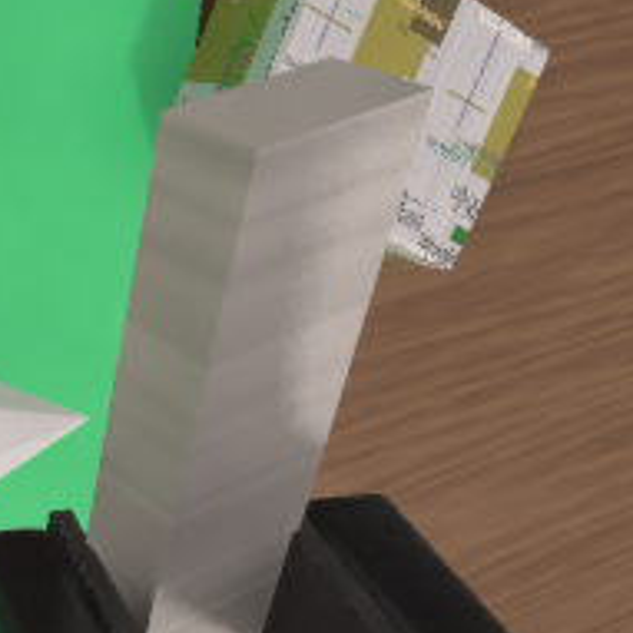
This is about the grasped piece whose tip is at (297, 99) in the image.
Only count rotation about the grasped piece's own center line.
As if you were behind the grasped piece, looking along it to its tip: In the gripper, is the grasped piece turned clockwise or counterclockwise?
clockwise
